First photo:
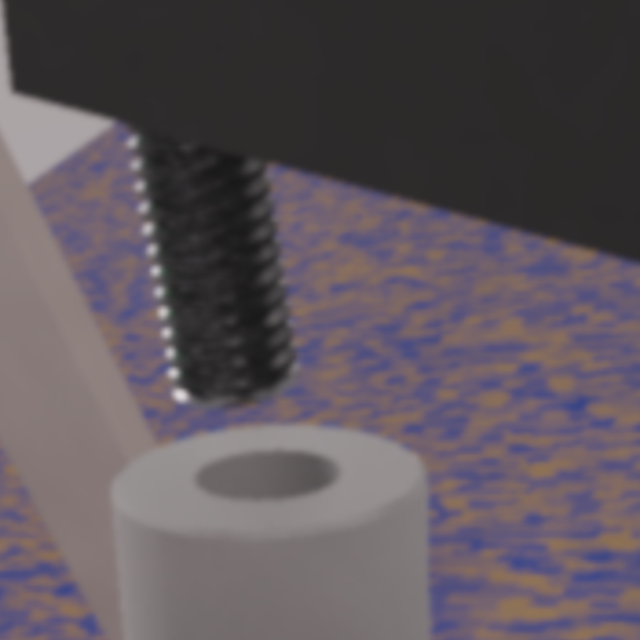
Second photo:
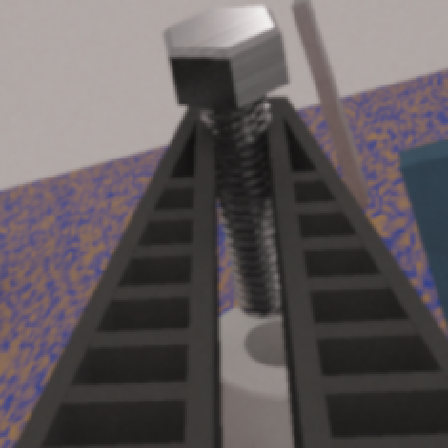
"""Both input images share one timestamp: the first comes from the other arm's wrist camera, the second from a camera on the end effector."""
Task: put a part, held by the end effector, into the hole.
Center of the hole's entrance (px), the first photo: (268, 474)
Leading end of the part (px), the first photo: (236, 385)
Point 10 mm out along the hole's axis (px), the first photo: (259, 315)
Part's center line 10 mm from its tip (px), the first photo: (210, 223)
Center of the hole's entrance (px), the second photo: (279, 342)
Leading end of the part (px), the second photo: (269, 300)
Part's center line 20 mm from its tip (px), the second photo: (244, 162)
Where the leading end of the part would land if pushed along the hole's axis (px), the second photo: (270, 337)
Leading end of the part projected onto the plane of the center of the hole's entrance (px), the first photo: (242, 476)
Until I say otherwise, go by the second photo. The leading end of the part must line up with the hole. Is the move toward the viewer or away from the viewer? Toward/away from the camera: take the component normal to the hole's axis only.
Toward
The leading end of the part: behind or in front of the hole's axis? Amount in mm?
Behind, 1 mm
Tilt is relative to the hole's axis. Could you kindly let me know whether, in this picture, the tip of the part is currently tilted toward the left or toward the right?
The tip is tilted toward the right.
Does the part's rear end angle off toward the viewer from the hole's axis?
No
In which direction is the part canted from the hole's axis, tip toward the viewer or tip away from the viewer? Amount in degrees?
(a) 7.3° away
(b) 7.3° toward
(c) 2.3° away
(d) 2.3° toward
d
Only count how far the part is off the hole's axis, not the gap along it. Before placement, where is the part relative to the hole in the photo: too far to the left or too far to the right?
It's too far to the left.
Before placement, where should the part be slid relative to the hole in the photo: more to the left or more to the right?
It should be slid more to the right.
